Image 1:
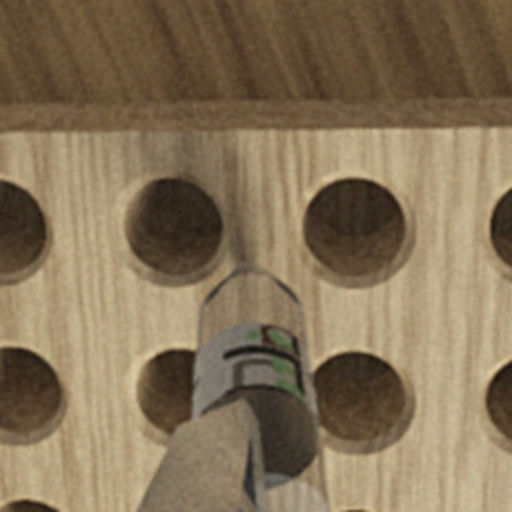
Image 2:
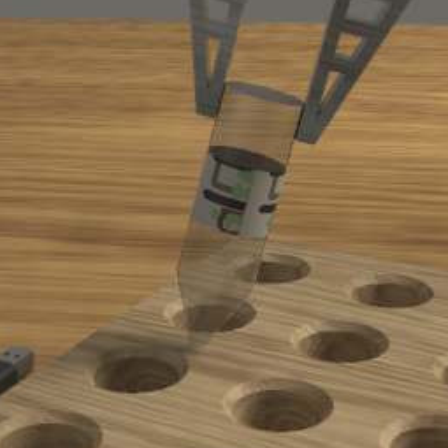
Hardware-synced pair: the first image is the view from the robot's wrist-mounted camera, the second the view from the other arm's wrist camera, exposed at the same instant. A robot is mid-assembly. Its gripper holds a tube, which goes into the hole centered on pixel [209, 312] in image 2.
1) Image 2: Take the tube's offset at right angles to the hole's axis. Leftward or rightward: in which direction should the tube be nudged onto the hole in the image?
Rightward
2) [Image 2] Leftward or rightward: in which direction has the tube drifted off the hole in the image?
Leftward
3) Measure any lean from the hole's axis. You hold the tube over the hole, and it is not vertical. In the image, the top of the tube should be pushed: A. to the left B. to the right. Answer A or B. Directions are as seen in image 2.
A
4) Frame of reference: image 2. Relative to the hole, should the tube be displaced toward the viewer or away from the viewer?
Away from the viewer
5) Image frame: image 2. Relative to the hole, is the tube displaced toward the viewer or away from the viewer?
Toward the viewer
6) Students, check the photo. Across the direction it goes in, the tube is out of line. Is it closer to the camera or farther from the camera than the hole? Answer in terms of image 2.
Closer
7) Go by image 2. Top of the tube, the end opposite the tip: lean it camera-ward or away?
Camera-ward
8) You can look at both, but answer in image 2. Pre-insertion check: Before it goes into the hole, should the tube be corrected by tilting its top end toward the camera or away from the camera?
Its top end should be tilted 2° toward the camera.
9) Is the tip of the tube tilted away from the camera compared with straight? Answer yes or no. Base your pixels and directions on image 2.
no
